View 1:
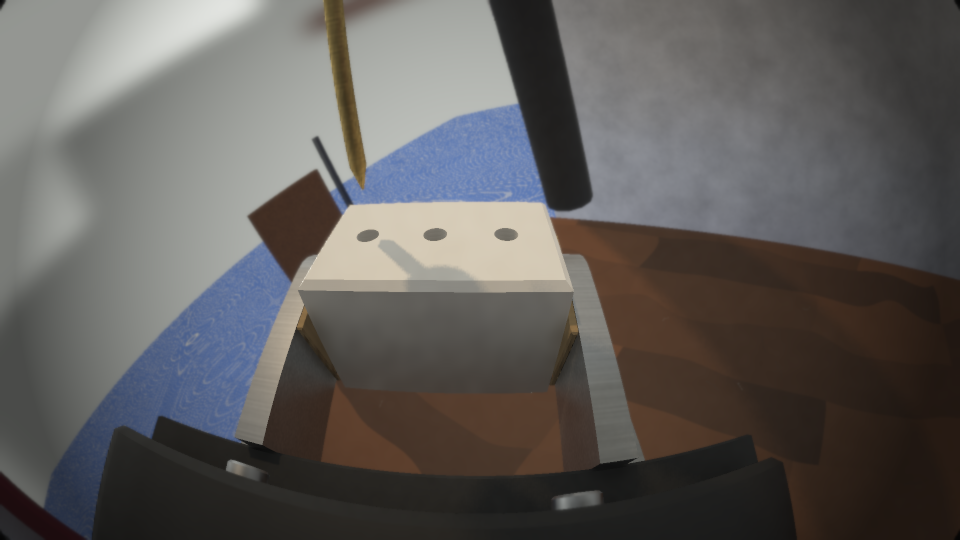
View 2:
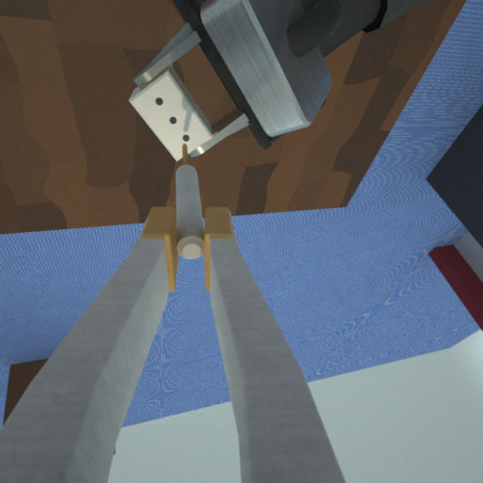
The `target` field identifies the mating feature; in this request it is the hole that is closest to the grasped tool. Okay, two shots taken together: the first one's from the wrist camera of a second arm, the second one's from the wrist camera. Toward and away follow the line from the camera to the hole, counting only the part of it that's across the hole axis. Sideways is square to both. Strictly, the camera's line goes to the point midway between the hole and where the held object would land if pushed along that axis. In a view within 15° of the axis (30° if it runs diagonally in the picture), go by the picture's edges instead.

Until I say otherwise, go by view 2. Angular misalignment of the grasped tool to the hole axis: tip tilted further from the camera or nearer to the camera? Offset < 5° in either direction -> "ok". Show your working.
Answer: Tip at (184, 143)
50 mm back along its center line: (187, 182)
If it were straight, that would be at (185, 178)
The difference has a component of 3.8 px further from the camera
At about 1.92 px/mm, that's 3.8 / 1.92 = 2.0 mm
Its rear end leans asin(2.0 / 50) = 2° that way, so its tip points nearer to the camera
Final answer: ok
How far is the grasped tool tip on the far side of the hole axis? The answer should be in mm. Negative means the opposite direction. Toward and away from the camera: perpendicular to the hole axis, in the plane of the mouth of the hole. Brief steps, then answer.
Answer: View 2: tip at (184, 143), hole at (186, 138)
View 1: tip at (363, 189), hole at (367, 235)
Let g be the gap along the axis, d the offset away from view 2's camera, and s the offset to the right in view 2
s ≈ -1.1 mm
In view 2 it looks 3.1 mm out along the axis: 0.31 g + 0.95 d + 0.01 s = 3.1
In view 1 it looks 8.2 mm out along the axis: 0.86 g + 0.42 d - 0.28 s = 8.2
Solving: g = 9.0 mm, d = 0.3 mm
Final answer: +0.3
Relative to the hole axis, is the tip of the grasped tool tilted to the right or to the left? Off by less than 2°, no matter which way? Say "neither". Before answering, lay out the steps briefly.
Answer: Tip at (184, 143)
50 mm back along its center line: (187, 182)
If it were straight, that would be at (185, 178)
The difference has a component of 1.4 px to the right
At about 2.1 px/mm, that's 1.4 / 2.1 = 0.7 mm
Its rear end leans asin(0.7 / 50) = 1° that way, so its tip points to the left
Final answer: neither
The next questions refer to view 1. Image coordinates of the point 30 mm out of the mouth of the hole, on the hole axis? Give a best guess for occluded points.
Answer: (341, 71)
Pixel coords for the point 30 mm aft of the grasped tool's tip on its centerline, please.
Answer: (334, 17)
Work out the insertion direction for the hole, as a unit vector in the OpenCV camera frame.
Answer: [0.00, 0.78, 0.62]
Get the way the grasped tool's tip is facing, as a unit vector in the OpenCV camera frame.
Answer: [0.04, 0.79, 0.61]
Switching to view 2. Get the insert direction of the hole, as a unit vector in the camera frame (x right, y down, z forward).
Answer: [-0.14, -0.57, 0.81]
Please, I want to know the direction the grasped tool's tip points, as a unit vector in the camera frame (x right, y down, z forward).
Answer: [-0.15, -0.60, 0.79]
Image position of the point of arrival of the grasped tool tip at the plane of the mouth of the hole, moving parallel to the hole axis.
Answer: (184, 138)
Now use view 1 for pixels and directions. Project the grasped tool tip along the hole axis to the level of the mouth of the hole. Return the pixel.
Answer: (371, 232)
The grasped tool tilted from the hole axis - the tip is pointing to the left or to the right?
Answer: right
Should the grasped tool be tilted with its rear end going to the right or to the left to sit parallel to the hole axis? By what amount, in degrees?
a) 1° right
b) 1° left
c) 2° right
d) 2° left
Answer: c
